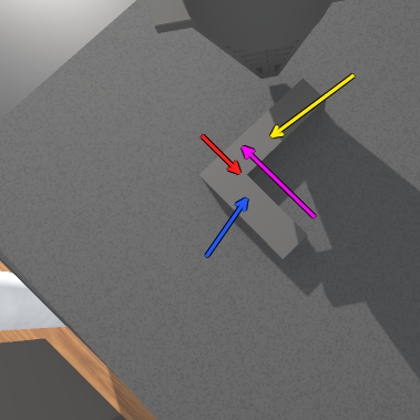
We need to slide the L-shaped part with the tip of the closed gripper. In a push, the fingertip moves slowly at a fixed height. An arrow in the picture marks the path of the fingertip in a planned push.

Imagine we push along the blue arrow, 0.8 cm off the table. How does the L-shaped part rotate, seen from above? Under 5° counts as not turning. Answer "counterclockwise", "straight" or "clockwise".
straight
